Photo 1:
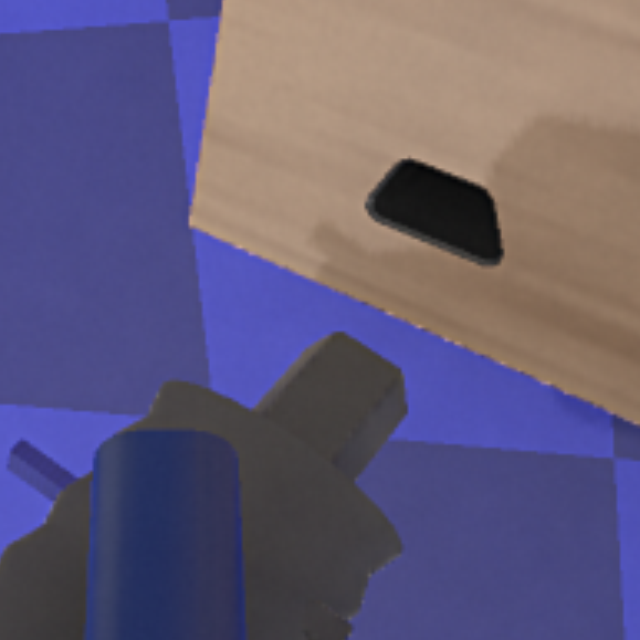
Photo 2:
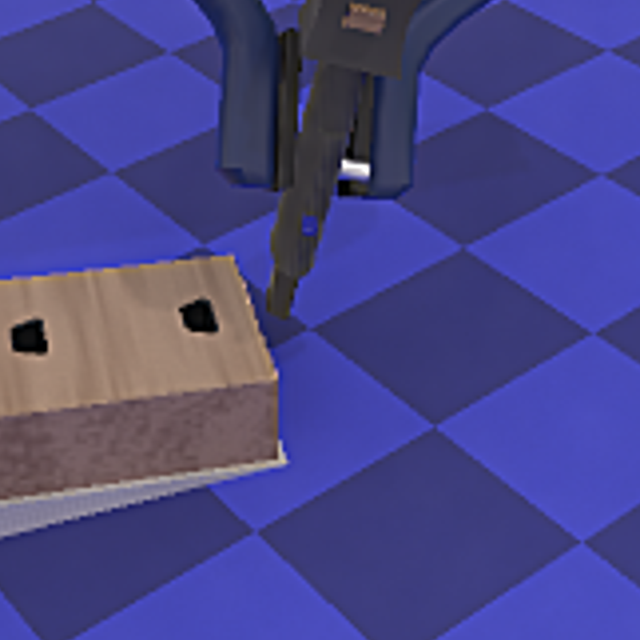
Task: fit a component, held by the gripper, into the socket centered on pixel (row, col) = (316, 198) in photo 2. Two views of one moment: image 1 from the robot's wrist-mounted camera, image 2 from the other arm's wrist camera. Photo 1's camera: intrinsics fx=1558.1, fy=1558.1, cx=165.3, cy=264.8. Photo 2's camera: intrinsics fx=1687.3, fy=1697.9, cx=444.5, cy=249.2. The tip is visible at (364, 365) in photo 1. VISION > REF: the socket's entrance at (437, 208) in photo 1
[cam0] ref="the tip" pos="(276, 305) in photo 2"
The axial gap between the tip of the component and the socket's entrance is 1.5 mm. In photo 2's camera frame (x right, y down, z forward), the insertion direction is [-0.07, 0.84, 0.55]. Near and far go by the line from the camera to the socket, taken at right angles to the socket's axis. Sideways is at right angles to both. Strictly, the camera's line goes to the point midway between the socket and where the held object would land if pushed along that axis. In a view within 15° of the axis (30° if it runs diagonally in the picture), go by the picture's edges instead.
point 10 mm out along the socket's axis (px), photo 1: (357, 272)
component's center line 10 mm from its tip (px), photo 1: (278, 467)
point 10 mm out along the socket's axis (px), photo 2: (197, 258)
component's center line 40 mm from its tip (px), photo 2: (344, 57)
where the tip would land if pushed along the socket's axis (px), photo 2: (276, 314)
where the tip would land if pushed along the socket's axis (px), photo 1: (375, 355)

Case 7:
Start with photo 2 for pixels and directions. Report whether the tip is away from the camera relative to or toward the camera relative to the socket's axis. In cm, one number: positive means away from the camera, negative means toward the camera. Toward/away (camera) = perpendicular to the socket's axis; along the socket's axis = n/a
0.1

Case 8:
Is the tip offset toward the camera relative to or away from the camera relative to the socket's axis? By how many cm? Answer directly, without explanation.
away, 0.1 cm

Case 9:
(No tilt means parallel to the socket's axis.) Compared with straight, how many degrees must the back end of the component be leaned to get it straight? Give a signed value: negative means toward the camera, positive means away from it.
-2.7°

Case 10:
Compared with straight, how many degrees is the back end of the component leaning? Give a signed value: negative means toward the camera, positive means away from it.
+2.7°

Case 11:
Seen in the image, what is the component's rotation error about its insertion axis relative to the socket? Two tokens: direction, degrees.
clockwise 12.7

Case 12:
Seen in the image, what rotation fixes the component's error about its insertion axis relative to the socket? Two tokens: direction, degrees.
anticlockwise 12.7

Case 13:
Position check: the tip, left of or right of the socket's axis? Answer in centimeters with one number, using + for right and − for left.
1.1

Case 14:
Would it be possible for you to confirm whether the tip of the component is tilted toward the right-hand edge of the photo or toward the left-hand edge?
It is tilted toward the left-hand edge.

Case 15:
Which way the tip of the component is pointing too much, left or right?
It points too much to the left.

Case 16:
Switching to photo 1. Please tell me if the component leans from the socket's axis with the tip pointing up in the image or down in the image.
up

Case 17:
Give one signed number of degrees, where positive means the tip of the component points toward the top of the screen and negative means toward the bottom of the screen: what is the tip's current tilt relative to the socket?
6.6
